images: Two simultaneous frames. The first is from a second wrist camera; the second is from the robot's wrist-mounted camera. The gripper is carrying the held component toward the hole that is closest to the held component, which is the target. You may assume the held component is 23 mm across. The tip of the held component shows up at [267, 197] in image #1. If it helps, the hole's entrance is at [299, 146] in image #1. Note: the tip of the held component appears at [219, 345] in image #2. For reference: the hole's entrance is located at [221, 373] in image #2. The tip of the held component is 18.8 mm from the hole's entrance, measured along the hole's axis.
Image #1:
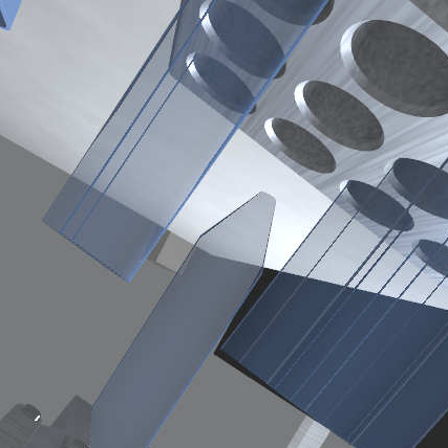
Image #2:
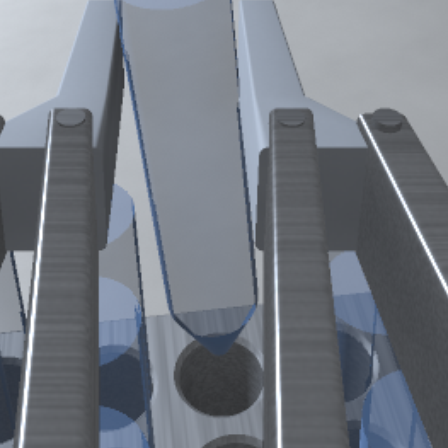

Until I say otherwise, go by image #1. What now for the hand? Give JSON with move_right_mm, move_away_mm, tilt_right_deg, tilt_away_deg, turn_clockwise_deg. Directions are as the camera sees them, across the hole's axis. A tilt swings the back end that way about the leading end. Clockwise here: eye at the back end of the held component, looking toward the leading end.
{"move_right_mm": -1.4, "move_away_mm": 5.2, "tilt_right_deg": -4, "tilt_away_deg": 3, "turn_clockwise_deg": 0}
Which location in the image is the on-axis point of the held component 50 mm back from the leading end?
[179, 333]
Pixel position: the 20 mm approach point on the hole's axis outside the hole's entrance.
[259, 201]
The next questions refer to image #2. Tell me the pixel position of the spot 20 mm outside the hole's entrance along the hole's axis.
[219, 324]
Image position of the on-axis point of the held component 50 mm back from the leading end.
[201, 215]
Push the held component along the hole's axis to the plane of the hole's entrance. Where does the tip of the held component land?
[221, 391]
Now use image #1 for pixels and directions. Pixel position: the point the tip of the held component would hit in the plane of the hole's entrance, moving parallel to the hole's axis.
[307, 143]
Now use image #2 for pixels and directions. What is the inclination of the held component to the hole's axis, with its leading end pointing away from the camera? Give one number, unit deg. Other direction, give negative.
+4
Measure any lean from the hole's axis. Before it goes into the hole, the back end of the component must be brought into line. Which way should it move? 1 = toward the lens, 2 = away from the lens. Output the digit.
2
